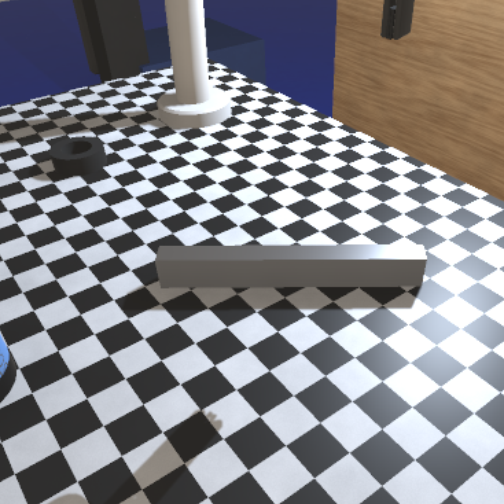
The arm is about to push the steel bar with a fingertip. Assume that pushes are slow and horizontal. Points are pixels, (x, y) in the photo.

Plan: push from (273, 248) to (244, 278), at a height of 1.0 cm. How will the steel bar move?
It slides, and turns counterclockwise by about 15° (seen from above).
